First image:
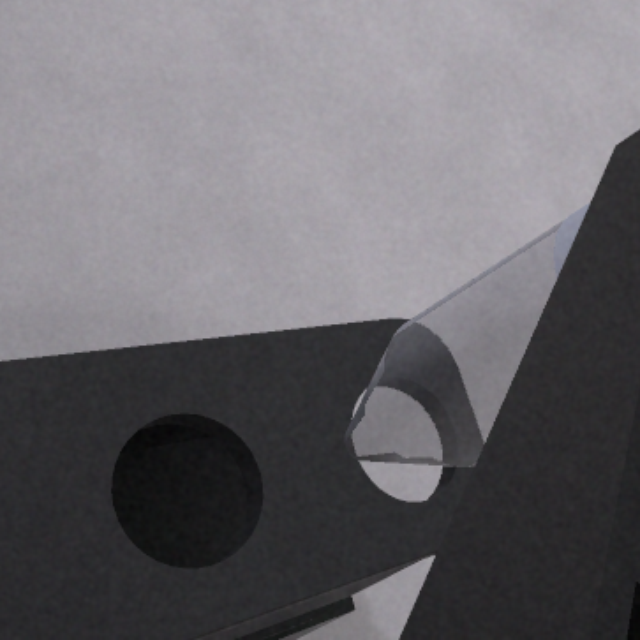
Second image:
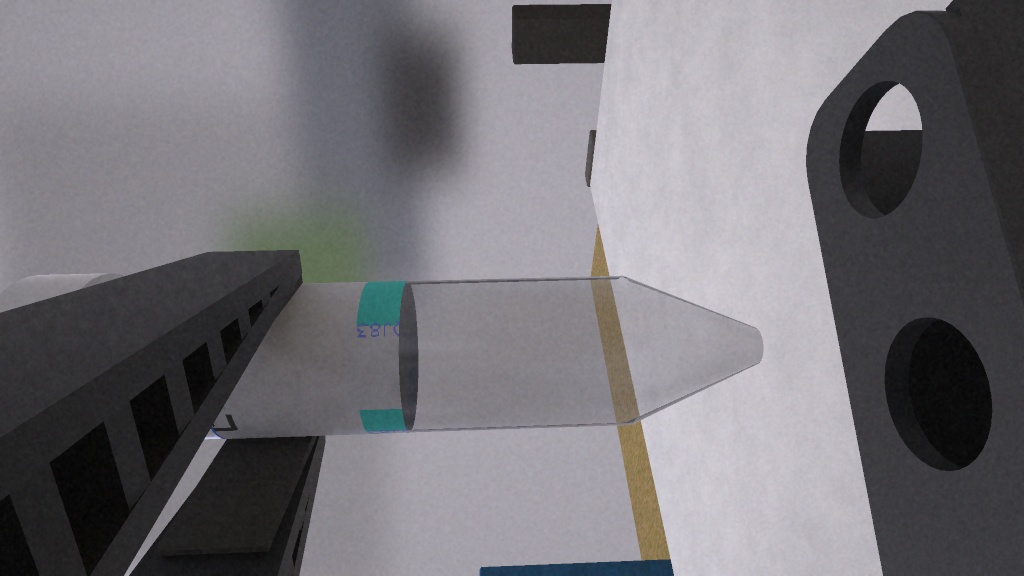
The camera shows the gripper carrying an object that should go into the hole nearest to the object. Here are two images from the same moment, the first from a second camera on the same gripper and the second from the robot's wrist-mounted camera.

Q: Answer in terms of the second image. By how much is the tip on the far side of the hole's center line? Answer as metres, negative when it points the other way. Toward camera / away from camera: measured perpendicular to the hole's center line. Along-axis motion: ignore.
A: -0.005
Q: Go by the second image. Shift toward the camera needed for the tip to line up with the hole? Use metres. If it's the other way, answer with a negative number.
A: -0.005
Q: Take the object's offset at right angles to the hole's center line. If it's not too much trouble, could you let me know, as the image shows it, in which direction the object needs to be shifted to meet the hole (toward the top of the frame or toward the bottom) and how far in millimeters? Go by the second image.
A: Toward the bottom of the frame, 10 mm
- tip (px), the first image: [361, 442]
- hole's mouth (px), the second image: [931, 392]
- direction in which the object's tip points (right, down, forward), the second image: [1.00, -0.03, 0.04]
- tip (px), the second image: [755, 345]
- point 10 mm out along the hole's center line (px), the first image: [221, 469]
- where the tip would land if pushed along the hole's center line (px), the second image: [945, 340]
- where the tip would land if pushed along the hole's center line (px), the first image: [243, 512]
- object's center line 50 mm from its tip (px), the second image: [489, 353]
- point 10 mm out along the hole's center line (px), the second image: [882, 394]
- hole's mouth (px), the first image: [191, 488]
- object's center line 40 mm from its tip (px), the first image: [511, 352]
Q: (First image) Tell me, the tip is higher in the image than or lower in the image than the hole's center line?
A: lower
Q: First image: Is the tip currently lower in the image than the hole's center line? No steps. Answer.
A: yes
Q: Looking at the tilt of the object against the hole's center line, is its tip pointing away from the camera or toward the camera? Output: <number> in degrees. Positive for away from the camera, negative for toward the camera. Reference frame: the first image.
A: 0
